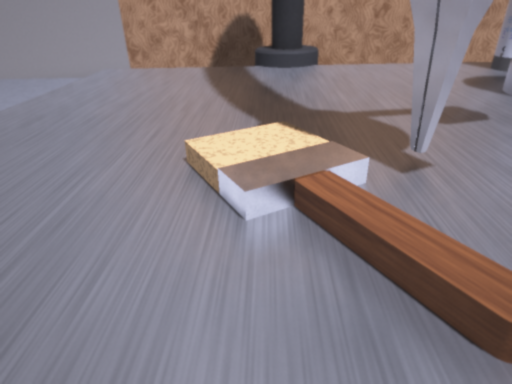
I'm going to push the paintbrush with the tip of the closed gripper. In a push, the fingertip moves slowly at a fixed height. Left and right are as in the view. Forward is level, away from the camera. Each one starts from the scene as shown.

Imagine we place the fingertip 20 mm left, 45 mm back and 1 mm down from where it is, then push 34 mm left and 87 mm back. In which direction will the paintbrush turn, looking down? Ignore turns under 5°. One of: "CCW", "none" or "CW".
CW

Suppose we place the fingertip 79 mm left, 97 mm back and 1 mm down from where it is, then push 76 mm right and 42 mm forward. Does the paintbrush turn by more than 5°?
Yes

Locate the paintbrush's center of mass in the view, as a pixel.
[298, 178]

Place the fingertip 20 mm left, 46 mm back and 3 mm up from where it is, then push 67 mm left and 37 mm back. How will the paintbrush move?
It slides, and turns clockwise by about 40° (seen from above).

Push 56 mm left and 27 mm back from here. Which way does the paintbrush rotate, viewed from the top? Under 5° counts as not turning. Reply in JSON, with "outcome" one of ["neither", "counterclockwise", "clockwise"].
{"outcome": "neither"}

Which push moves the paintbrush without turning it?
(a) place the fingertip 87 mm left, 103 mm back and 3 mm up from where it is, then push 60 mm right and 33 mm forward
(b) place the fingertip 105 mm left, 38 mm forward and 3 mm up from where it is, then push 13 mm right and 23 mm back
(b)
